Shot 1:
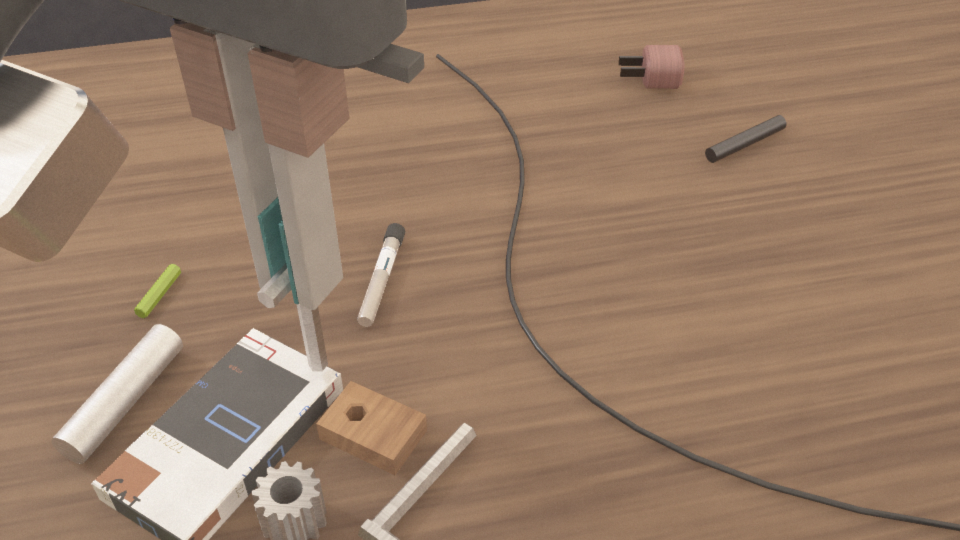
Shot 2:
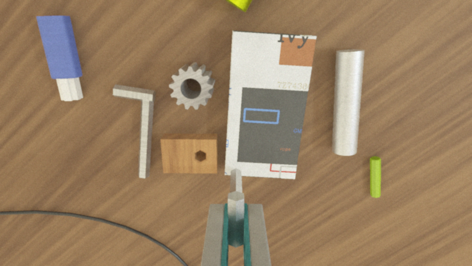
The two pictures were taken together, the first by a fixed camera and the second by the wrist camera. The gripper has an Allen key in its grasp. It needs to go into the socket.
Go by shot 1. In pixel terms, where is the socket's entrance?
[355, 412]
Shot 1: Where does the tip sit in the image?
[318, 365]
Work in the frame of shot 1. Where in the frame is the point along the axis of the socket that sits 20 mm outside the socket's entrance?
[351, 384]
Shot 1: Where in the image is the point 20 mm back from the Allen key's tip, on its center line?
[313, 336]
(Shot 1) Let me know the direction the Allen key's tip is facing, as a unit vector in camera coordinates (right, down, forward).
[0.00, 0.71, 0.71]
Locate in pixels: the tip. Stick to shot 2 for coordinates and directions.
[236, 173]
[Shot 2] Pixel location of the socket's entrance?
[200, 156]
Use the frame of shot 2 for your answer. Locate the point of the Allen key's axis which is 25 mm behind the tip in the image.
[236, 192]
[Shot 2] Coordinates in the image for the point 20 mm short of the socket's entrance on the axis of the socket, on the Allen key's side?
[196, 169]
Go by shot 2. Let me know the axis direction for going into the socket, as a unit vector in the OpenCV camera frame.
[0.00, -0.35, 0.94]
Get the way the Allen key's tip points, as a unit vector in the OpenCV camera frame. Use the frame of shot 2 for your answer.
[0.00, -0.35, 0.94]
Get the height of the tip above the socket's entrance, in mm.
6.7 mm
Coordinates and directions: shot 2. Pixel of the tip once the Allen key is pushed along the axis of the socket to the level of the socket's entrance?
[236, 168]
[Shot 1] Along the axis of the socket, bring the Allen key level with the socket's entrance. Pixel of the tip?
[320, 375]
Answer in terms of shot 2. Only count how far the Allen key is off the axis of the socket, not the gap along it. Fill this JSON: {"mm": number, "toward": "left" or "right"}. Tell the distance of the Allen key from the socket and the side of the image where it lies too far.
{"mm": 27.0, "toward": "right"}
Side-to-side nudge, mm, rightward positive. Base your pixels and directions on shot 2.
-27.0 mm
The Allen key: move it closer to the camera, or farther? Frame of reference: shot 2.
Closer
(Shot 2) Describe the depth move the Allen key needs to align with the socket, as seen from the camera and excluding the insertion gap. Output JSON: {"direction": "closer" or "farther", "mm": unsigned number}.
{"direction": "closer", "mm": 6.3}
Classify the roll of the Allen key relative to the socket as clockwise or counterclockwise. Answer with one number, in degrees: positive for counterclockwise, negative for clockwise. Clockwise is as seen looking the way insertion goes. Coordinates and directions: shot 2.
0
